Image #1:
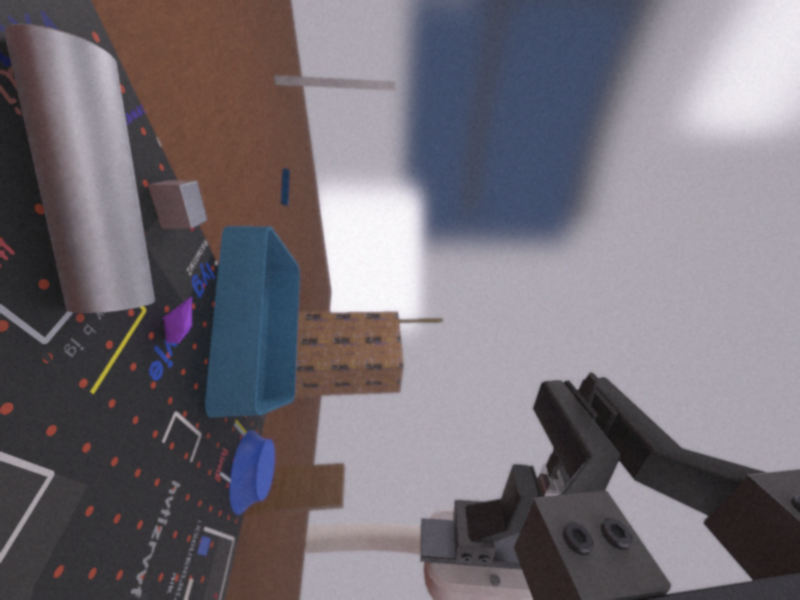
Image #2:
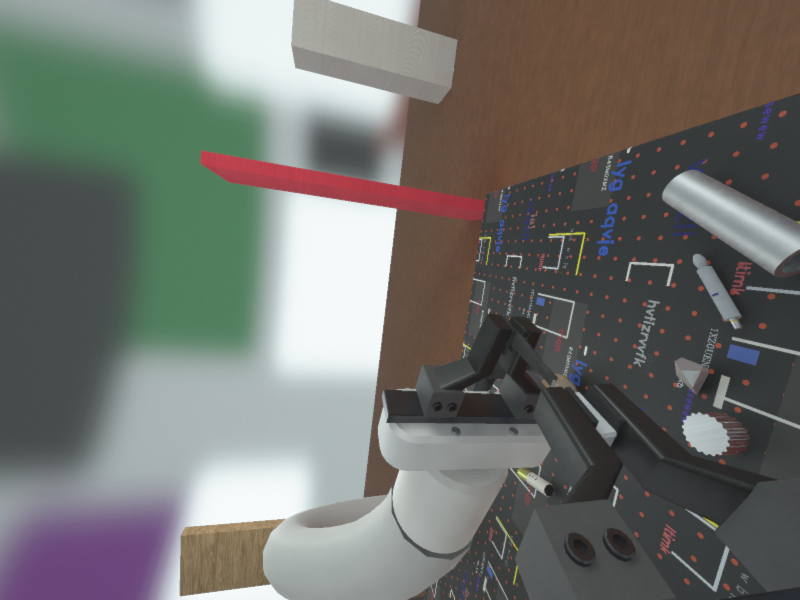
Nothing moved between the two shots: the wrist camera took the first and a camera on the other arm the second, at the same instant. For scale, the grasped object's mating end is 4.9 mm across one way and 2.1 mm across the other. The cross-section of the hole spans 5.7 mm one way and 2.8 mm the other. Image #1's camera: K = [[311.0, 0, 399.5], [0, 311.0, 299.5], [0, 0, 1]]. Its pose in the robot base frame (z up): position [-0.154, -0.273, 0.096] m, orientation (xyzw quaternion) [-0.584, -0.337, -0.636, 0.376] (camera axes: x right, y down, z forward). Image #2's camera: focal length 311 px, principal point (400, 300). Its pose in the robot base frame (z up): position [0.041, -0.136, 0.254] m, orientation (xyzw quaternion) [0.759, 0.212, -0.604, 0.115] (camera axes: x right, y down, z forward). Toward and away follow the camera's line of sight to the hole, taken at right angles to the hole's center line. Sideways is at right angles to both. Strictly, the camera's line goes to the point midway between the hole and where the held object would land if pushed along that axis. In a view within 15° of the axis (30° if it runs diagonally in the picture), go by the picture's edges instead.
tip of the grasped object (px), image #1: (550, 471)
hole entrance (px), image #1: (553, 473)
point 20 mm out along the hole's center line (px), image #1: (568, 441)
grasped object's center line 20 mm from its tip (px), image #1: (565, 438)
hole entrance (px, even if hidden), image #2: (556, 388)
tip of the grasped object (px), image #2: (554, 382)
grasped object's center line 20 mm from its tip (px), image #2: (527, 352)
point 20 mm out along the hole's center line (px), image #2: (527, 354)
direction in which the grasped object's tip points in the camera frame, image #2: [0.17, 0.45, -0.88]
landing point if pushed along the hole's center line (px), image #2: (564, 394)
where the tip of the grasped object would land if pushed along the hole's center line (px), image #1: (545, 481)
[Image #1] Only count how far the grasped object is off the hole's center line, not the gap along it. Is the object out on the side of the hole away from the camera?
No
